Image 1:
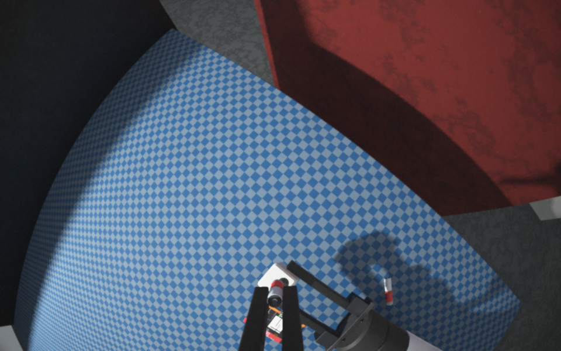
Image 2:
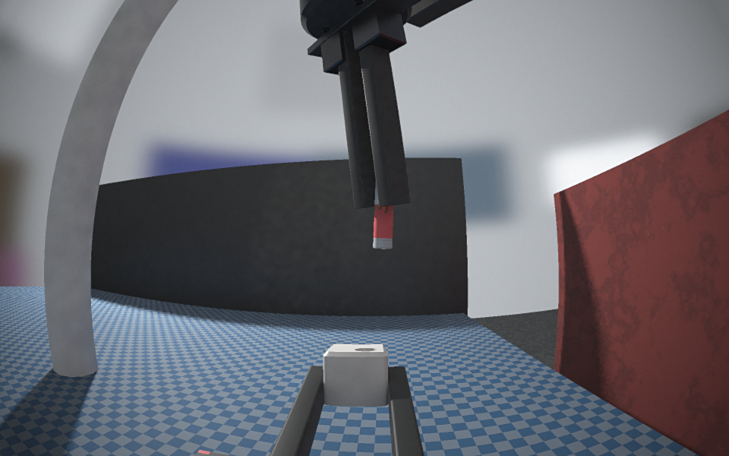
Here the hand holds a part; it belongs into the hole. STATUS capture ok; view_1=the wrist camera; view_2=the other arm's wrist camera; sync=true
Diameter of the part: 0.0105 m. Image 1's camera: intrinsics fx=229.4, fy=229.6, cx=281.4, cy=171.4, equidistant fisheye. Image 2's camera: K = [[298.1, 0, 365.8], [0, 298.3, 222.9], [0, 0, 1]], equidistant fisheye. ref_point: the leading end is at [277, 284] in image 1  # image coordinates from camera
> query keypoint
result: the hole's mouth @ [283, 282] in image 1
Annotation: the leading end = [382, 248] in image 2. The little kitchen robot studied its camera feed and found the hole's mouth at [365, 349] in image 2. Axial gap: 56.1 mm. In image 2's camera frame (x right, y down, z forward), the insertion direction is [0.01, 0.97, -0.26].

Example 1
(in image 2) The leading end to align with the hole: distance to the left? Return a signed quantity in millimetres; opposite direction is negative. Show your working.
Leading end at [382, 248], hole at [365, 349]
Gap along the axis ≈ 56.1 mm
Pushed straight in, it lands at [383, 349]
Its miss has a component of 18.1 px to the right
Scale that way ≈ 1.85 px/mm
Offset = 18.1 / 1.85 = 9.8 mm
Answer: 9.8

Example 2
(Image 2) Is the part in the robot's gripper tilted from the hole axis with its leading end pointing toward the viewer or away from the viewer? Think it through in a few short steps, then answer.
If it were straight, the part would be seen about 100° from end-on
It's seen about 89° from end-on
Its tail end leans 100 - 89 = 11° toward the viewer, so its leading end points away from the viewer
Answer: Away
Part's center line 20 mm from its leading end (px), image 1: [276, 291]
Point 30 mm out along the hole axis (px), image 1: [277, 287]
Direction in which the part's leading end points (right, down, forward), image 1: [0.02, 0.23, 0.97]
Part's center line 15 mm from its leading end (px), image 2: [383, 221]
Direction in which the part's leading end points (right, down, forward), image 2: [-0.04, 1.00, -0.06]
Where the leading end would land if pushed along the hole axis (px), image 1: [289, 276]

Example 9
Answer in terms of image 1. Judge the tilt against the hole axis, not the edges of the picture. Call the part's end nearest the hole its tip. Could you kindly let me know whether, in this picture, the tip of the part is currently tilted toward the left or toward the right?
The tip is tilted toward the left.
